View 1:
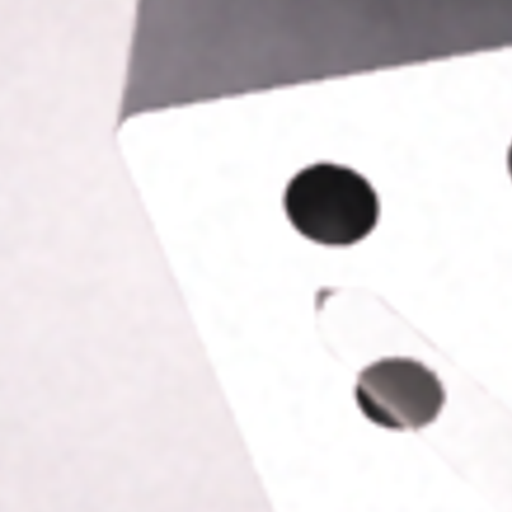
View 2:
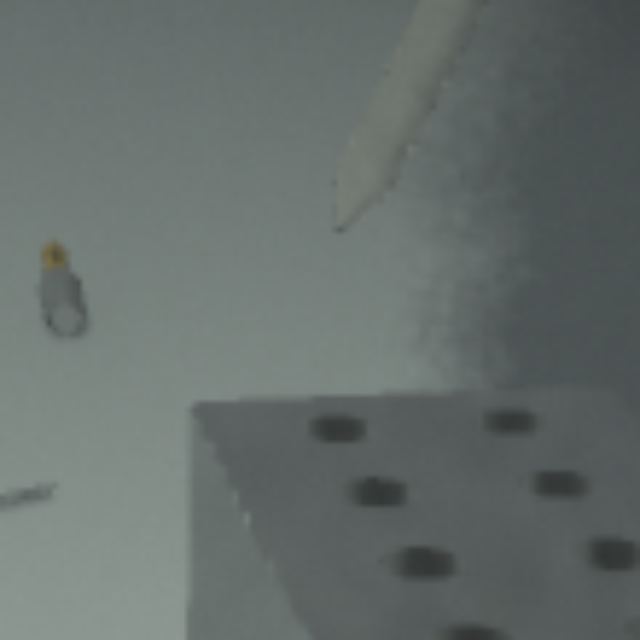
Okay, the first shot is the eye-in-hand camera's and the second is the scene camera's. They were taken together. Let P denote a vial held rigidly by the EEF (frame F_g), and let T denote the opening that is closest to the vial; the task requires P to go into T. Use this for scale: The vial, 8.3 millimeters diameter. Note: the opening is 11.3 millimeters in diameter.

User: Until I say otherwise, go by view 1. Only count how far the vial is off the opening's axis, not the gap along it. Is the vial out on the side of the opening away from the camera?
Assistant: No

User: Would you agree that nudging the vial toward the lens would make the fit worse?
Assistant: Yes

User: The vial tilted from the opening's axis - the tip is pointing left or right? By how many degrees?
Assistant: left, 25°

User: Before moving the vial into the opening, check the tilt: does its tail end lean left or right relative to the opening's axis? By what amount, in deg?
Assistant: right, 25°

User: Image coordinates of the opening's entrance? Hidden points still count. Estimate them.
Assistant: (331, 205)

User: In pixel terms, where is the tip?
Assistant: (321, 294)

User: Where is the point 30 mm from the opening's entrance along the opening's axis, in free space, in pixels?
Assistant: (334, 331)

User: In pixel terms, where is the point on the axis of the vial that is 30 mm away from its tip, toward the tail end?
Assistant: (462, 422)

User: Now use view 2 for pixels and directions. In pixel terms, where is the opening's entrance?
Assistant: (337, 428)

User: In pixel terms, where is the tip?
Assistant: (337, 229)

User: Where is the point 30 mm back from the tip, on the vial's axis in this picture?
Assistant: (435, 39)

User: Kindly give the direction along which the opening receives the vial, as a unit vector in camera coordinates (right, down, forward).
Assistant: [-0.03, 0.87, 0.49]

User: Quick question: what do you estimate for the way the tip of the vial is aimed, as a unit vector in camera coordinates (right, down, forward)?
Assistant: [-0.46, 0.78, 0.42]

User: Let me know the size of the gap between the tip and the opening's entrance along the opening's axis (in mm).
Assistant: 29 mm

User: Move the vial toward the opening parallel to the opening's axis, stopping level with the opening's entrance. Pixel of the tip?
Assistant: (331, 420)

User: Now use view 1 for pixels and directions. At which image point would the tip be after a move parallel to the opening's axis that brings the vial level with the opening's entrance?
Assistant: (320, 175)
